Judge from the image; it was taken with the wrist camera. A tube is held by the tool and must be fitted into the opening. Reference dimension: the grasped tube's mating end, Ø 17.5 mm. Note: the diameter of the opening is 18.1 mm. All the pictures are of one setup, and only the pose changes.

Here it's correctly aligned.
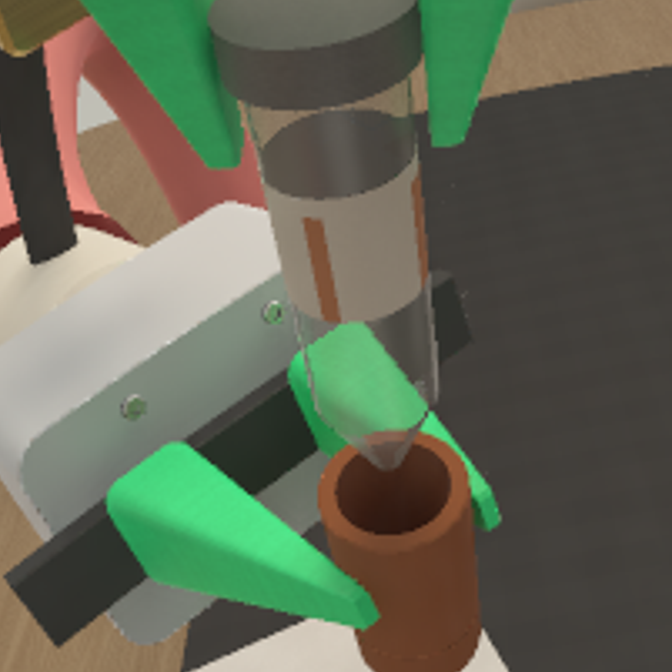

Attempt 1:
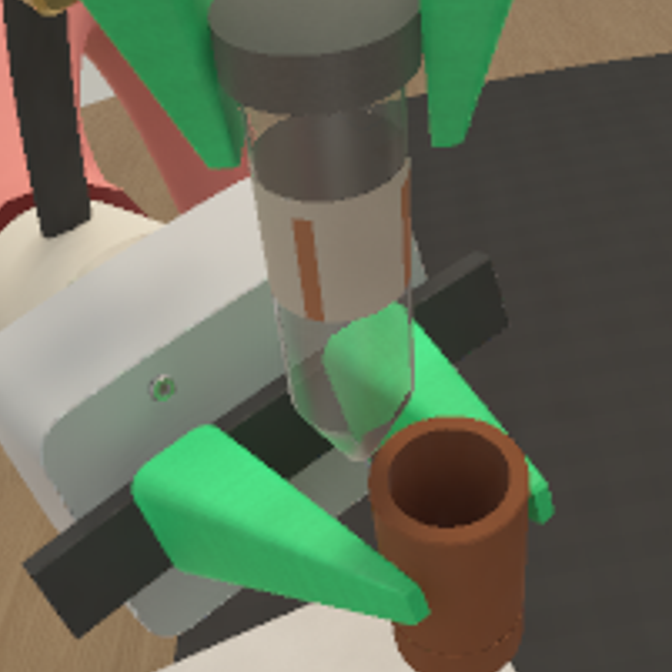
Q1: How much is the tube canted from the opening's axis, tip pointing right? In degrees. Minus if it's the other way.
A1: -1.9

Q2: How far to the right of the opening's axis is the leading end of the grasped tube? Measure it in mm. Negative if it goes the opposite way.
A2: -12.7

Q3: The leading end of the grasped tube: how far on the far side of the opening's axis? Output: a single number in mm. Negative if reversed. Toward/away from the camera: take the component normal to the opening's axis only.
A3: 6.8
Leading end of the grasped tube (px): (359, 449)
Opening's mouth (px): (448, 476)
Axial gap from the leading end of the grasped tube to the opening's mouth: 0.2 mm
